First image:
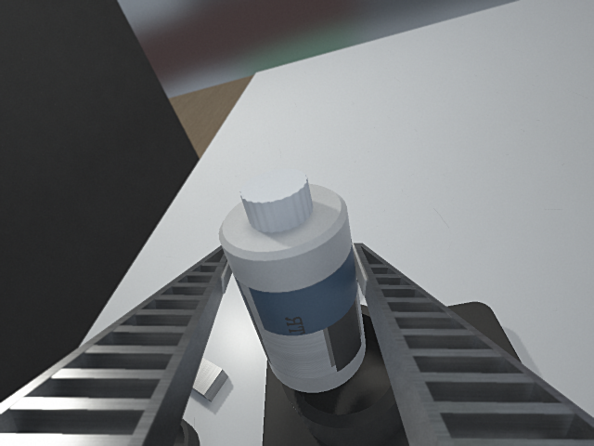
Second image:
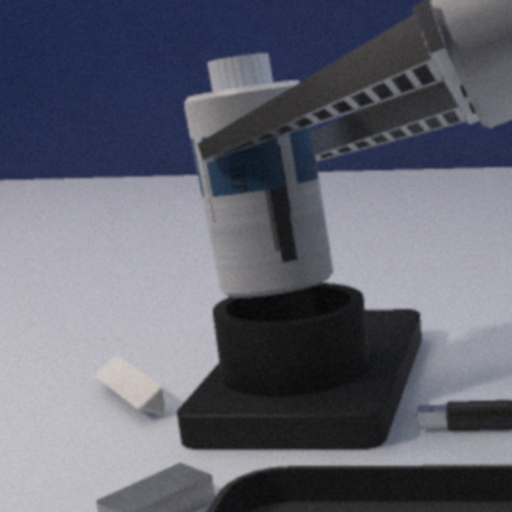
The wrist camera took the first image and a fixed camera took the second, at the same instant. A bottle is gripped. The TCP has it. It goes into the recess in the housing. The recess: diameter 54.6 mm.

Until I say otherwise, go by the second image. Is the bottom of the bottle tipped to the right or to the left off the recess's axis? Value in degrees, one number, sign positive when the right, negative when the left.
4
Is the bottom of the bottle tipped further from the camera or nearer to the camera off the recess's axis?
nearer
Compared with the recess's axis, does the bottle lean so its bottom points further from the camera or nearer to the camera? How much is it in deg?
nearer, 6 degrees
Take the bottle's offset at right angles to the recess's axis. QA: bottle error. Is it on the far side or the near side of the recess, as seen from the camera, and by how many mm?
Near side, 9.6 mm
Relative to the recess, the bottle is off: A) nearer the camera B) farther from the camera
A
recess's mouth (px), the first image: (341, 356)
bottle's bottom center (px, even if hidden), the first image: (316, 347)
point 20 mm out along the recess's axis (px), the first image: (332, 335)
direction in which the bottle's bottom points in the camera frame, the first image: [0.20, 0.82, 0.54]
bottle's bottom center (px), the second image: (277, 284)
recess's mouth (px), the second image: (288, 302)
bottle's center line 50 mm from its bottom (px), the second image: (256, 164)
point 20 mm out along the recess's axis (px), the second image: (283, 257)
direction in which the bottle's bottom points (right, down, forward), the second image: [0.15, 0.96, 0.25]
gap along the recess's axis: 10.8 mm
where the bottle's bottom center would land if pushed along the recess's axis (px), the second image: (280, 309)
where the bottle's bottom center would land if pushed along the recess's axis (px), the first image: (321, 358)
